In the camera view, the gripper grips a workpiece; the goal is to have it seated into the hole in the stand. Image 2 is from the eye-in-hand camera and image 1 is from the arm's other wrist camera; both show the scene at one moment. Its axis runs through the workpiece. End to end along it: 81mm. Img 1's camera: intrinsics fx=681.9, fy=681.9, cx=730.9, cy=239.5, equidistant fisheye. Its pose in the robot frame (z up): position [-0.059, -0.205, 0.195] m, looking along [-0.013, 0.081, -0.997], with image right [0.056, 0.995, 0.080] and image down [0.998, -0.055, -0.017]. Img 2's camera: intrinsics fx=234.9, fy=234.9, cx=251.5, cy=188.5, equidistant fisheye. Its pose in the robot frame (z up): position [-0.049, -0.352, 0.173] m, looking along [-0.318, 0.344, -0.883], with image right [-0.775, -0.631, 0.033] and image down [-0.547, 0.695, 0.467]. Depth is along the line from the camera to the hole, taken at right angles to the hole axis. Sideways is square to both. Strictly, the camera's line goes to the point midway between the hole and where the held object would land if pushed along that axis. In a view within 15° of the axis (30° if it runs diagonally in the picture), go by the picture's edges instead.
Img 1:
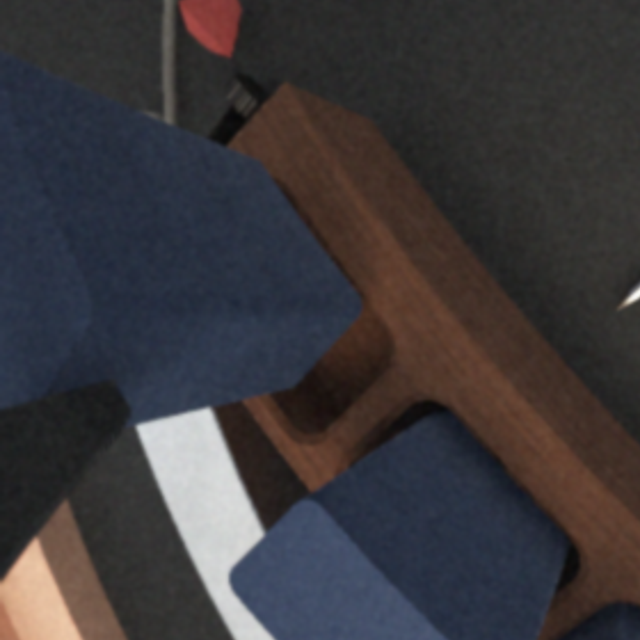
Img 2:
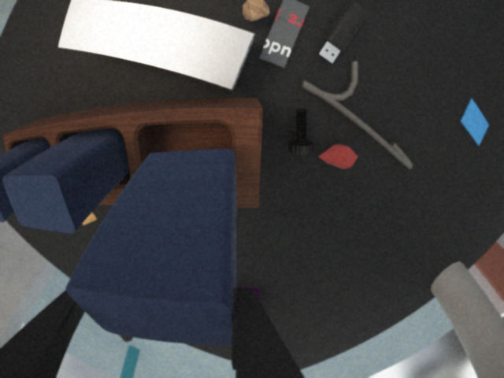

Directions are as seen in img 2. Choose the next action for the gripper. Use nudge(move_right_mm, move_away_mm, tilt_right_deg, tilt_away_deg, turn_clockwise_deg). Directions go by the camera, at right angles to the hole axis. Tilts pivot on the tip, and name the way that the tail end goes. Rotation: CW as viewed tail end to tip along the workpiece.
nudge(-9.2, -2.7, -3, -4, 2)
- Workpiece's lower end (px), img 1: [265, 271]
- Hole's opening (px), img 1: [282, 312]
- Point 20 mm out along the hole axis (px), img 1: [233, 319]
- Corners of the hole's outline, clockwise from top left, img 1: [270, 171], [401, 354], [305, 449], [184, 273]
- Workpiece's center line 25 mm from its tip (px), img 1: [202, 265]
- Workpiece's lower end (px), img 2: [192, 175]
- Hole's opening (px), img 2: [183, 156]
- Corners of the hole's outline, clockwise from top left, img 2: [134, 126], [232, 123], [232, 187], [144, 186]
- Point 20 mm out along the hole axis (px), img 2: [173, 171]
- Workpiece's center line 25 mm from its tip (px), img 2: [182, 204]
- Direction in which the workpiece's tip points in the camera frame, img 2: [-0.04, -0.55, 0.84]
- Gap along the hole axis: 8.8 mm
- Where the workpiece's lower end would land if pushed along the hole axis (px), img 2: [195, 169]
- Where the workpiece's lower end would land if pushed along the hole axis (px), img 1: [285, 270]
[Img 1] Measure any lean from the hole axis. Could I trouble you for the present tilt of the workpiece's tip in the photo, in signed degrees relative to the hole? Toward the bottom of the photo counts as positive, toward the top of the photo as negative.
+4°
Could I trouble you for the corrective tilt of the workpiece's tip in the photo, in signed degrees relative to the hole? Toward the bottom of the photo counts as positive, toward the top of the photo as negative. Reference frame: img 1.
-4°
